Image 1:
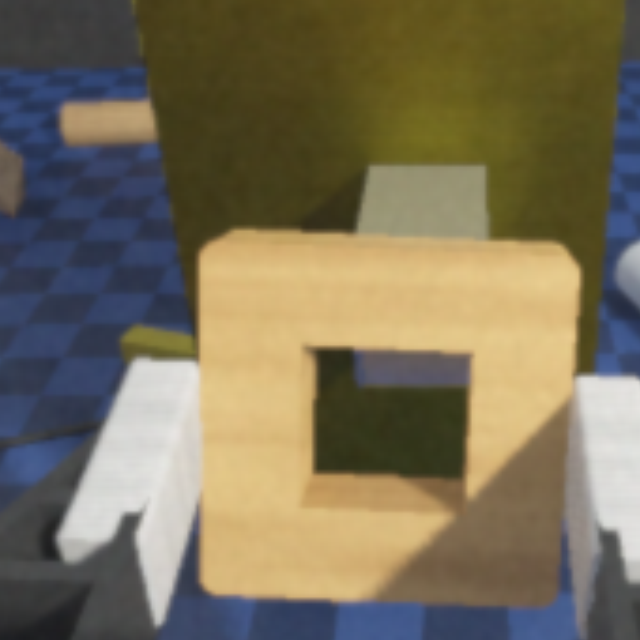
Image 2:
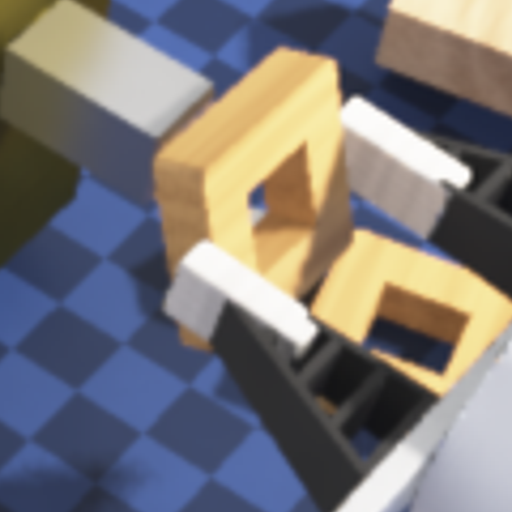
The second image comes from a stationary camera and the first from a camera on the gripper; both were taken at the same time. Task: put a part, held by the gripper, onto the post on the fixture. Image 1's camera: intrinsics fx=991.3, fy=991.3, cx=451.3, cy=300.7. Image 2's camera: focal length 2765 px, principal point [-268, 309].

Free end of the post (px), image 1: [420, 337]
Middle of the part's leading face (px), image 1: [391, 403]
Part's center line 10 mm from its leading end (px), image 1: [386, 424]
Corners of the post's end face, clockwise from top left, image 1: [358, 287], [478, 287], [478, 384], [365, 384]
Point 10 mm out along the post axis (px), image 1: [417, 375]
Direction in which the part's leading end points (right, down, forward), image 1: [0.01, -0.19, 0.98]
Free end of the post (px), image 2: [184, 148]
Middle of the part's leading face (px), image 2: [231, 196]
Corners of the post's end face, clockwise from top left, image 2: [165, 142], [214, 96], [201, 153], [153, 199]
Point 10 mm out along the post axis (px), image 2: [222, 171]
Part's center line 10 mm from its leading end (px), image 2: [271, 207]
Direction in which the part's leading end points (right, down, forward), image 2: [-0.72, -0.25, 0.65]
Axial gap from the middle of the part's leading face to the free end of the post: 15 mm
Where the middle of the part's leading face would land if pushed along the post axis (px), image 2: [173, 161]
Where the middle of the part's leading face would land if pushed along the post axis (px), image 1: [397, 343]

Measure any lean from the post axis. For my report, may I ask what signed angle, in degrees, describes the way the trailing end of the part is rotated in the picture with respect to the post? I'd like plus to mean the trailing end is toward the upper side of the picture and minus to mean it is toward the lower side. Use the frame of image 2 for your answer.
+13.8°

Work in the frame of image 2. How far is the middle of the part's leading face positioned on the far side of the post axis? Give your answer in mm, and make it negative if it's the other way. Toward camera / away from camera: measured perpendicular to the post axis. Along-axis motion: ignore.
-1

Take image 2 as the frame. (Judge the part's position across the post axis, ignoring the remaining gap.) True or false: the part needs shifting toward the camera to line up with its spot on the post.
False

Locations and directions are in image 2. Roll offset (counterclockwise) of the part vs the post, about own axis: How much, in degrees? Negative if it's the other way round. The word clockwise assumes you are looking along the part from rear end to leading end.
-2.9

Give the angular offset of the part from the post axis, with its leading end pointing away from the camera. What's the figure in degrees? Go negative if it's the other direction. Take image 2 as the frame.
15.8

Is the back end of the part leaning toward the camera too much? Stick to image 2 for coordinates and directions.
Yes

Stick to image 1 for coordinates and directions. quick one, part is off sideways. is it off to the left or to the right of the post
to the left

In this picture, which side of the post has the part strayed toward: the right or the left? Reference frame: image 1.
It has strayed toward the left.
